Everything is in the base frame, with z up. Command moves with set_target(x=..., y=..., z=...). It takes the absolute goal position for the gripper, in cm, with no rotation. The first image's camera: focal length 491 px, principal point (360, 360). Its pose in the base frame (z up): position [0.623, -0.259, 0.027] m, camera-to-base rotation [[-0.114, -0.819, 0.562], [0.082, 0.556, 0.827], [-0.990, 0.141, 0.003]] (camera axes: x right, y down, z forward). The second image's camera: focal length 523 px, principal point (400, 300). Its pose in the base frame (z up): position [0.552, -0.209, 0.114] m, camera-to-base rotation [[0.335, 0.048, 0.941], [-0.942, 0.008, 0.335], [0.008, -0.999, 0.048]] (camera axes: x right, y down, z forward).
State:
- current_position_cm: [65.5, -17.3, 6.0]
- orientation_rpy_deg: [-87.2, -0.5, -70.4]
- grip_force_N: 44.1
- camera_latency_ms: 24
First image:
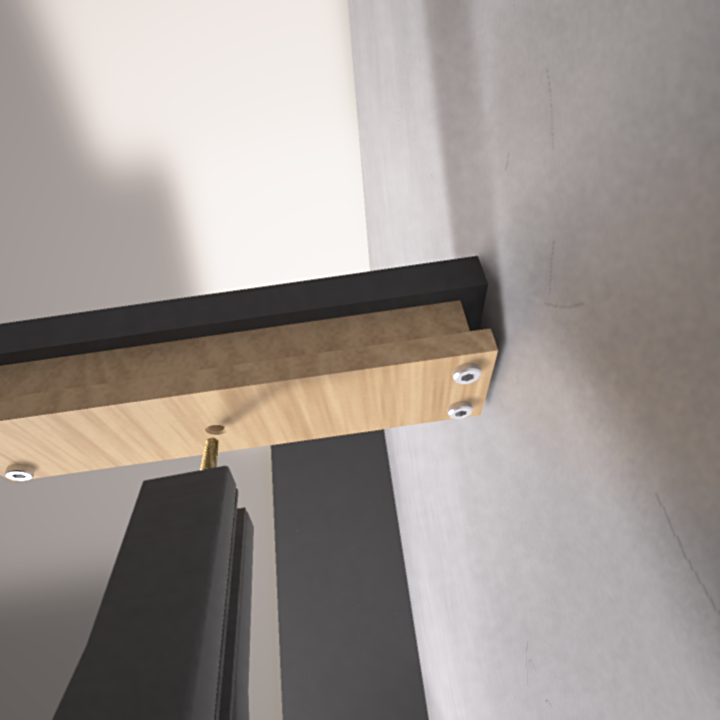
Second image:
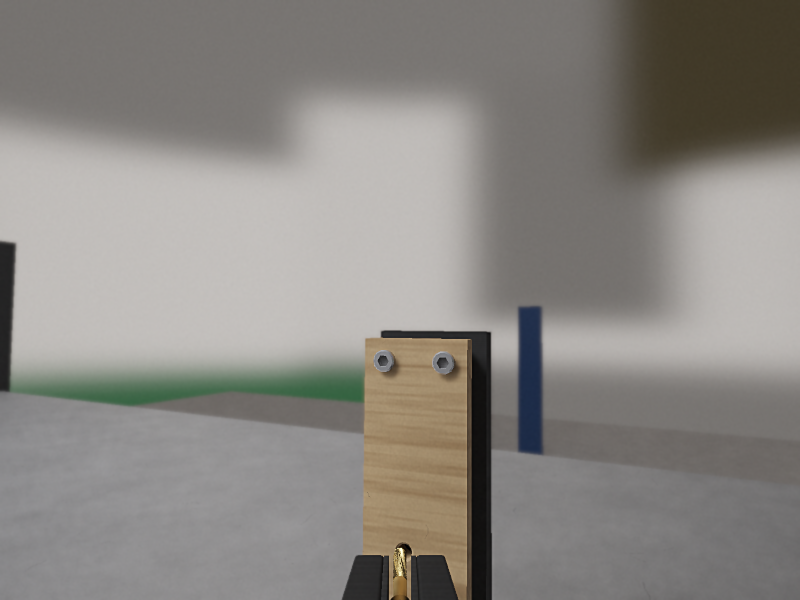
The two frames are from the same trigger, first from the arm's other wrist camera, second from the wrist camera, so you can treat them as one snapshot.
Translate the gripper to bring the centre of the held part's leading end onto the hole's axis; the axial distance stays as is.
set_target(x=65.5, y=-17.3, z=5.9)
